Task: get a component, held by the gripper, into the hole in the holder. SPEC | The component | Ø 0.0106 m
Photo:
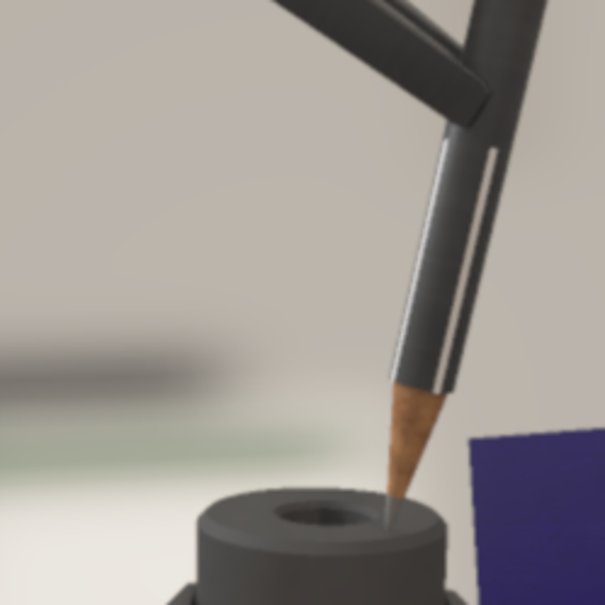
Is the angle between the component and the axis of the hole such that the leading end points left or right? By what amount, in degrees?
11° left
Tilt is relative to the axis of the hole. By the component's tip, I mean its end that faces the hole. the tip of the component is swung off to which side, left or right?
left
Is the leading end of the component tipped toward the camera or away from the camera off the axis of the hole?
away
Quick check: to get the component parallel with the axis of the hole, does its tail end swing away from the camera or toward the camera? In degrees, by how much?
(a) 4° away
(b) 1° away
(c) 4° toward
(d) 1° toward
a
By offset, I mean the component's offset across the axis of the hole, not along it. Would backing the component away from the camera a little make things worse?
No
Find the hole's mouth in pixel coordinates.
[326, 512]
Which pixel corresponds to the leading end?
[387, 529]
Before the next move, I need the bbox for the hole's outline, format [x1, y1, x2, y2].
[279, 502, 373, 524]
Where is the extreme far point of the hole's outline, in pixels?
[327, 502]
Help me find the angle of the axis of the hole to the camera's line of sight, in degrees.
77
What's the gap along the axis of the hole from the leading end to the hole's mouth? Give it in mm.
0.5 mm
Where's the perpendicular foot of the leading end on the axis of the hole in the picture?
[326, 509]
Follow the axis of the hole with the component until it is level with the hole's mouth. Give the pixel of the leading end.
[387, 532]
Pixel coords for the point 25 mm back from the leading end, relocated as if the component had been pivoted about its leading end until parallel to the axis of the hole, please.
[392, 379]
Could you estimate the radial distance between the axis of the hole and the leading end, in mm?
16.6
